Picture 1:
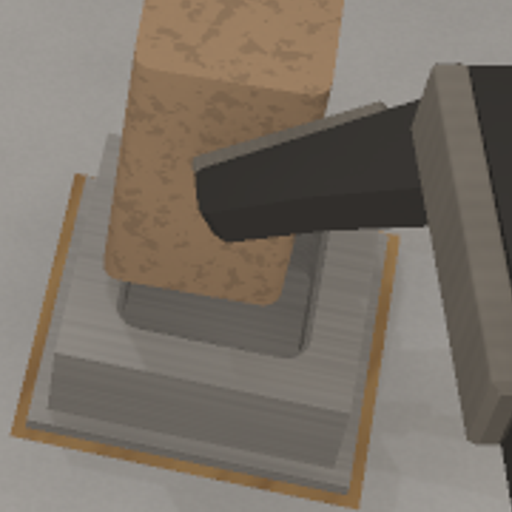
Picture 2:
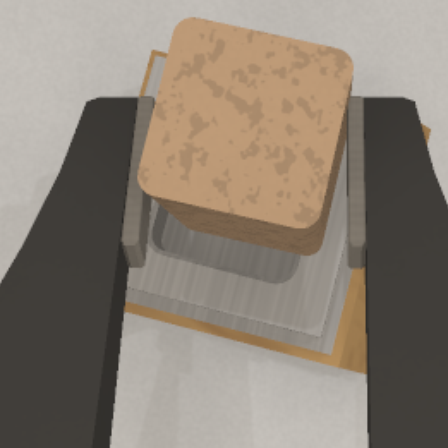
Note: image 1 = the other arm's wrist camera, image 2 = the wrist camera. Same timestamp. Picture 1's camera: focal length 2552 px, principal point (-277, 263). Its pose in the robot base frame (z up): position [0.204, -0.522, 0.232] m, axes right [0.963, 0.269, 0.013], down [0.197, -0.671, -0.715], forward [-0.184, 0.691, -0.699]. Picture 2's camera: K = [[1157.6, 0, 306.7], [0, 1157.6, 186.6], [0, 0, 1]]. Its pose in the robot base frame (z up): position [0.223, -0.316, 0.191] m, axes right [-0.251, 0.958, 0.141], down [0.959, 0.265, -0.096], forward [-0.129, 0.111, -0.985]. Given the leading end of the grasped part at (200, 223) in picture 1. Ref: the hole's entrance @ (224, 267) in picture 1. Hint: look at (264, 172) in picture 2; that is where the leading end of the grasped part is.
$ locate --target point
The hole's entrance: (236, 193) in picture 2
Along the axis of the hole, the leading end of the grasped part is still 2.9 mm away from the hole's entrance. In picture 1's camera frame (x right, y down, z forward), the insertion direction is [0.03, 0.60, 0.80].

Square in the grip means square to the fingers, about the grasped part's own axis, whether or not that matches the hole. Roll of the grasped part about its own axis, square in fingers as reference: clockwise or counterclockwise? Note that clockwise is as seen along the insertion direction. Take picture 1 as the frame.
Clockwise
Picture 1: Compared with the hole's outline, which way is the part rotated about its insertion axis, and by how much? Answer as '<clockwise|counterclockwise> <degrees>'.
counterclockwise 2
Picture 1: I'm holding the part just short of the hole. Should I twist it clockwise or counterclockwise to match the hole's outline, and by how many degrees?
Clockwise, 2 degrees.
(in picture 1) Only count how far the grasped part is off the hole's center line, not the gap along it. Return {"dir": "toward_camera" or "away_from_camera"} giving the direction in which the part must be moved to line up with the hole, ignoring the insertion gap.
{"dir": "toward_camera"}
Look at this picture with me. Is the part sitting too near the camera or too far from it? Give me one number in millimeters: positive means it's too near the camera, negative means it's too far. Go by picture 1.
-3.3 mm
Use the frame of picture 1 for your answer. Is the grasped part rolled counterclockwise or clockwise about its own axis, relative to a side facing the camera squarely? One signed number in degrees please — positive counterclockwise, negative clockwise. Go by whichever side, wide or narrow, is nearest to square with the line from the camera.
1
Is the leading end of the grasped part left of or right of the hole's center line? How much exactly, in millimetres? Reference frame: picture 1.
Left, 3.5 mm
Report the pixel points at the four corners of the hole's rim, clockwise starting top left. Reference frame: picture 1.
(150, 181), (326, 215), (301, 357), (118, 320)
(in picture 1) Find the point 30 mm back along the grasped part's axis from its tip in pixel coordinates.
(235, 48)
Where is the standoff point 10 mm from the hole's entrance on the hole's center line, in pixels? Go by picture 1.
(235, 213)
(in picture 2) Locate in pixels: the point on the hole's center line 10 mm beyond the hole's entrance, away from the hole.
(230, 183)
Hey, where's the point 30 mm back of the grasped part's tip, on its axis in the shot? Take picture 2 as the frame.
(249, 131)
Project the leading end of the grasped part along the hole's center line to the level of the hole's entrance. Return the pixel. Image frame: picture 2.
(265, 175)
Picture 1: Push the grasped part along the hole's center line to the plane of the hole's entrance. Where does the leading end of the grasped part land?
(197, 238)
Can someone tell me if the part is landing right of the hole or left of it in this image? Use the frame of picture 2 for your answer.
It's landing right of it.
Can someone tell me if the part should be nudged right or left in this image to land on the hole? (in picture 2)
It should be nudged left.
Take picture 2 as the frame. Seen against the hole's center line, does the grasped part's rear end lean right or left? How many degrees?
0°
